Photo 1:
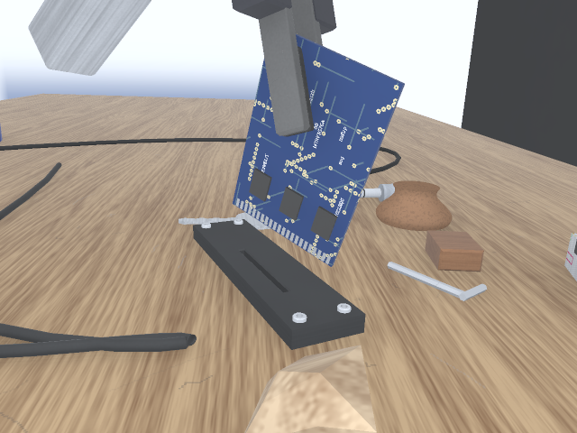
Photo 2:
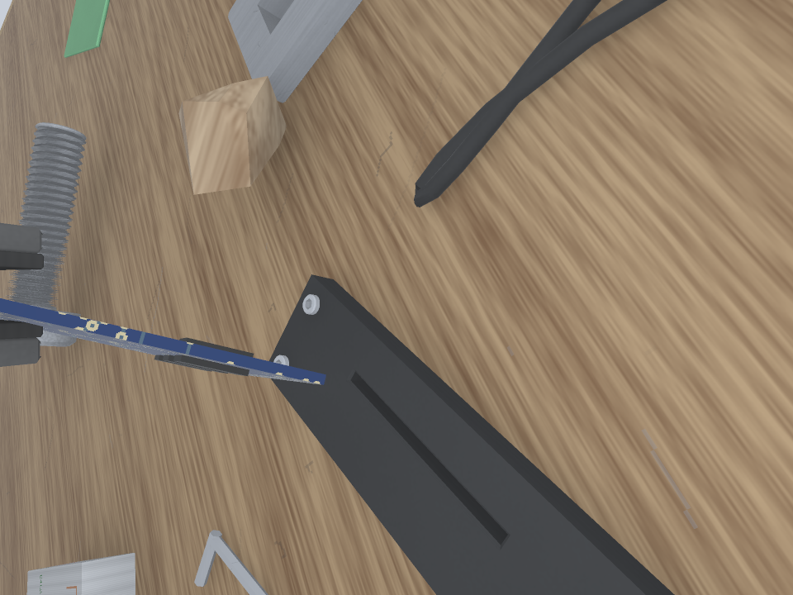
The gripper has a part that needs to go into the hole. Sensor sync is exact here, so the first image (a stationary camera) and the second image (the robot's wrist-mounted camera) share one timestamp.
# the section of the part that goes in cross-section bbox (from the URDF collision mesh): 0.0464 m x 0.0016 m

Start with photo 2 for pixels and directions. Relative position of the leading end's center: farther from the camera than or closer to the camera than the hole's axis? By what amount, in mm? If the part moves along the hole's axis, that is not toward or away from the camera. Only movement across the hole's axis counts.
farther, 15 mm
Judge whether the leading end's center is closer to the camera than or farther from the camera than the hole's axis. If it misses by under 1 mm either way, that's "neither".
farther
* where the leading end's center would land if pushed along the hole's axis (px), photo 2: (363, 379)
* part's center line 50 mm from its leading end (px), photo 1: (317, 111)
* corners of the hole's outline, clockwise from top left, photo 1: (239, 249), (244, 249), (289, 290), (283, 291)
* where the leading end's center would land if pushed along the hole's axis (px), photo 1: (279, 288)
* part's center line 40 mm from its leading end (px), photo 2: (39, 320)
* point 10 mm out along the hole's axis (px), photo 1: (262, 245)
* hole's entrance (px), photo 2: (416, 447)
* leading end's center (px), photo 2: (279, 375)
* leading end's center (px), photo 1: (280, 233)
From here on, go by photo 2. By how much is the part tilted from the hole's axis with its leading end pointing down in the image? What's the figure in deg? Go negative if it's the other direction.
+11
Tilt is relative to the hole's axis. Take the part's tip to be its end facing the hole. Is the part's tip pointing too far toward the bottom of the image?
Yes
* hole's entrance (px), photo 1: (262, 268)
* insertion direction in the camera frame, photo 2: [0.66, 0.14, 0.74]
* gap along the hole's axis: 22 mm
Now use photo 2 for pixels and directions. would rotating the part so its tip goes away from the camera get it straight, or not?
yes
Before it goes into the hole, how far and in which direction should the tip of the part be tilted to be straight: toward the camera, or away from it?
19° away from the camera
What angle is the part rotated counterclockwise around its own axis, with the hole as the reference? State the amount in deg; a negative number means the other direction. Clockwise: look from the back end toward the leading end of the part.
+31
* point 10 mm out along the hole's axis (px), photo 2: (381, 449)
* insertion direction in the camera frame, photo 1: [-0.03, 0.95, 0.30]
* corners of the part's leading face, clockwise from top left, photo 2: (250, 368), (325, 374), (323, 385), (248, 375)
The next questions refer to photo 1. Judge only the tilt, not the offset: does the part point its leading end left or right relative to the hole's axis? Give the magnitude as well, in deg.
left, 12 degrees
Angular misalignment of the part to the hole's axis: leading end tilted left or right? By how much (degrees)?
left, 12 degrees
